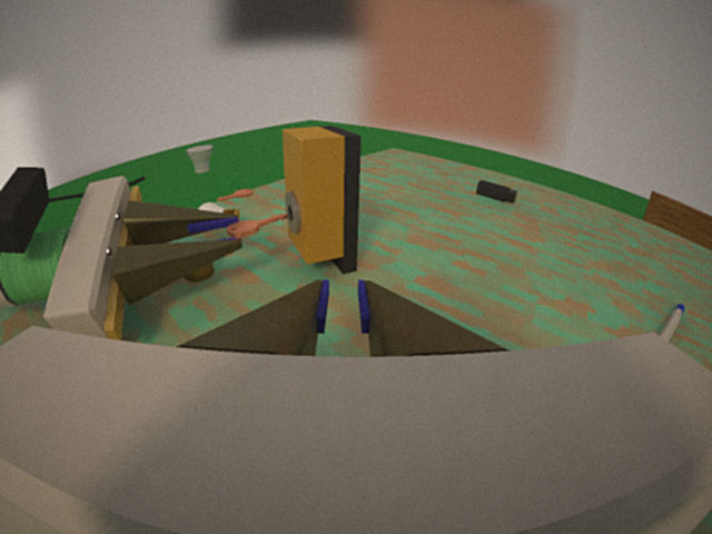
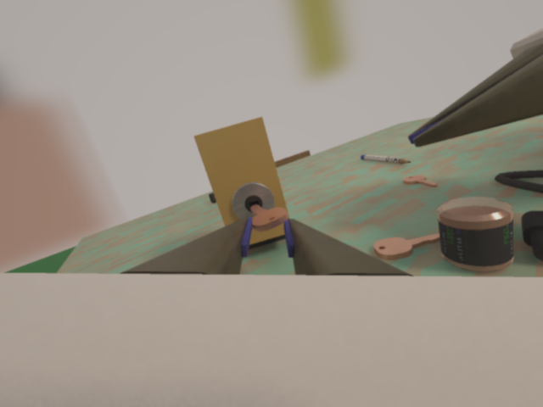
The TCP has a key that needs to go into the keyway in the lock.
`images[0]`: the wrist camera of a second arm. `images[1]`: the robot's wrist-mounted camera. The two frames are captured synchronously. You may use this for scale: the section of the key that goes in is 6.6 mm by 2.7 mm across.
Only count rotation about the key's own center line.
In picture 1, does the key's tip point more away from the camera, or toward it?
Away
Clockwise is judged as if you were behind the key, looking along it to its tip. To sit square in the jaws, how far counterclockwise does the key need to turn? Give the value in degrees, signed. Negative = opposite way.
-21
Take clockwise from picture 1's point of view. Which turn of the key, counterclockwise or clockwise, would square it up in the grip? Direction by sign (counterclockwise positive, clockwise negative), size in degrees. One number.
-21
